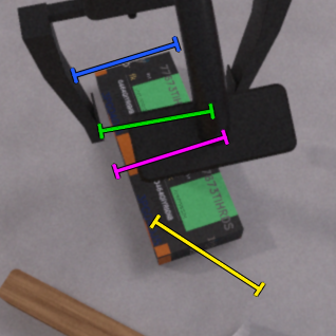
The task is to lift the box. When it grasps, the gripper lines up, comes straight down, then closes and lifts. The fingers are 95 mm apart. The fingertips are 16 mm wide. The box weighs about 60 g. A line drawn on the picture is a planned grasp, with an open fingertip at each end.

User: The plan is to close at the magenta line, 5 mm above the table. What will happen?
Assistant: It's held firmly, and lifts cleanly.
